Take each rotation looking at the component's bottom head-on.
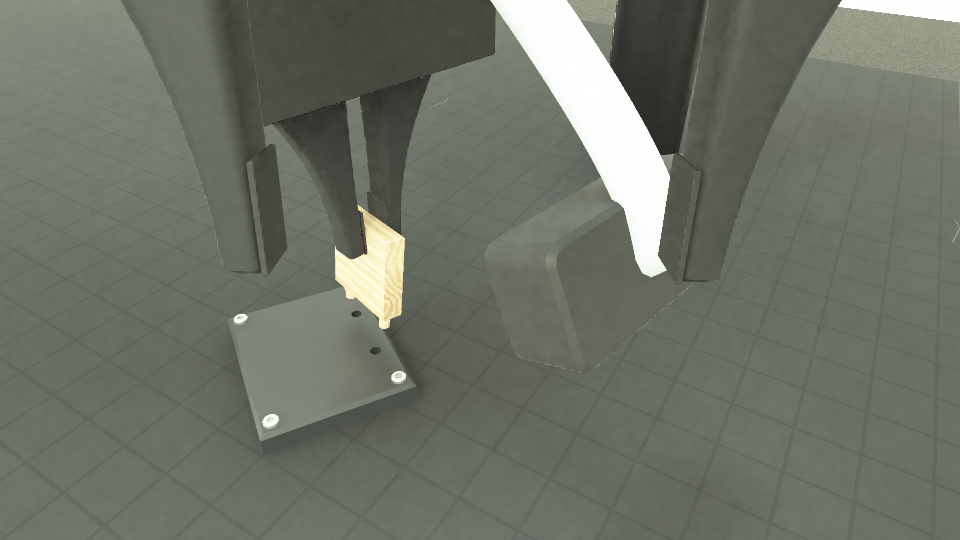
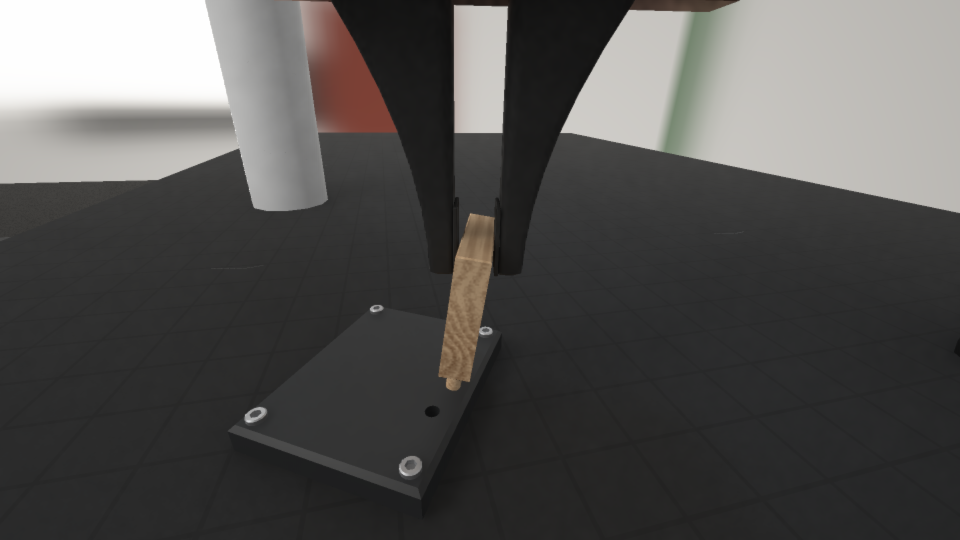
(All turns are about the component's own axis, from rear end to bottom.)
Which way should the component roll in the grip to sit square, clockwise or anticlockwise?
Clockwise
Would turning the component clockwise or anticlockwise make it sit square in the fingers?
Clockwise
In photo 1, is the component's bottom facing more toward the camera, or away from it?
Away
